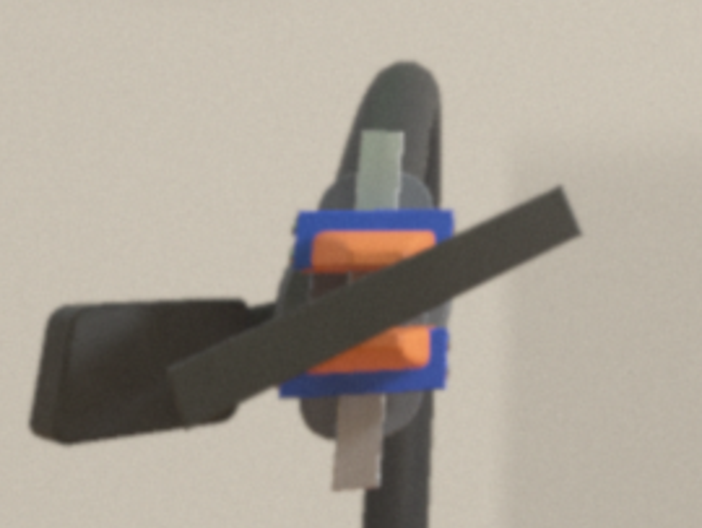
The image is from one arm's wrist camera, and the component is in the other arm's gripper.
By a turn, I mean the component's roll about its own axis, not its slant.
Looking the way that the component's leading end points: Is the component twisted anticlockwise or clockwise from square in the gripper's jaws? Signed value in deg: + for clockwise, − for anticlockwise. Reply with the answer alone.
24

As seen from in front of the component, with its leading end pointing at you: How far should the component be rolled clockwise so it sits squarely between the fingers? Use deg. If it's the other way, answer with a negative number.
24

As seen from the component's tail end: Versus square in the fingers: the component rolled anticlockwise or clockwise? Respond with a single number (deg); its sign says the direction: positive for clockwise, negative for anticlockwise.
24

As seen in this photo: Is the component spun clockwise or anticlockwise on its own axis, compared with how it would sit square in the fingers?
anticlockwise
